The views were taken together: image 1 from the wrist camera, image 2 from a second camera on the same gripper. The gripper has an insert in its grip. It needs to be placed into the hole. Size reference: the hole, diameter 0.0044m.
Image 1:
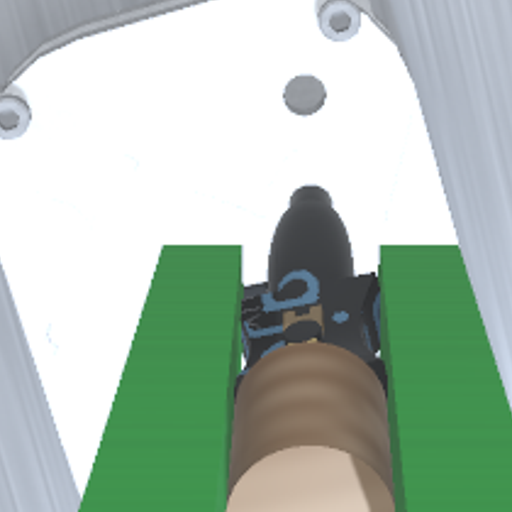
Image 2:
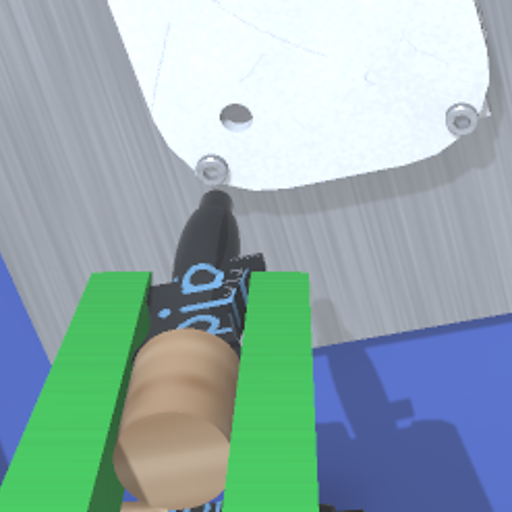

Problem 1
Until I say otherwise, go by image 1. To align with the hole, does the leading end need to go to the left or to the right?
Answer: right

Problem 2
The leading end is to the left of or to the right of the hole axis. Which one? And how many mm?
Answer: left, 1.4 mm

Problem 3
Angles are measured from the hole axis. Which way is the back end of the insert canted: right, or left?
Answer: It's canted left.

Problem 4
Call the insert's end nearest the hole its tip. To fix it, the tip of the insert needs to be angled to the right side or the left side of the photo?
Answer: It needs to be angled to the left side.

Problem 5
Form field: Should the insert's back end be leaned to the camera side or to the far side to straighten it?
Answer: The back end should be leaned 3.2° to the camera side.

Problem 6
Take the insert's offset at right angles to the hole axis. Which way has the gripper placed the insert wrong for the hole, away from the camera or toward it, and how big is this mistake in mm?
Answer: Away from the camera, 2.0 mm.

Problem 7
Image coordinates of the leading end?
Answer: (310, 203)

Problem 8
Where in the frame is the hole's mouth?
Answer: (304, 95)

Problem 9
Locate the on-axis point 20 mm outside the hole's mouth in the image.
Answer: (319, 167)

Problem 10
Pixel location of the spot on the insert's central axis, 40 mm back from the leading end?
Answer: (310, 495)

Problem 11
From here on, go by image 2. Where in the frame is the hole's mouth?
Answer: (236, 117)

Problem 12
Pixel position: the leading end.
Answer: (216, 203)

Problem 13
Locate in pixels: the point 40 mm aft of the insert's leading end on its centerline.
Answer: (176, 441)

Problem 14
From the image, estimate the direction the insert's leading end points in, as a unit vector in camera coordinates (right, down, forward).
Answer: [0.00, -0.33, 0.94]

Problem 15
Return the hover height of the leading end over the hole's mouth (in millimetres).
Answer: 22.8 mm

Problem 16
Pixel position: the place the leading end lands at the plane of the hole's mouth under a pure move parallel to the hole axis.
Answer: (243, 103)

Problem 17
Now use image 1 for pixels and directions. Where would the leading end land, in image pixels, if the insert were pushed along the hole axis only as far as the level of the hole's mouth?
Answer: (295, 116)

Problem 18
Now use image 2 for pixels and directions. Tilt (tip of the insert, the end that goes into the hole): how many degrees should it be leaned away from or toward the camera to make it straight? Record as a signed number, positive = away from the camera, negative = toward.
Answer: -4.9°
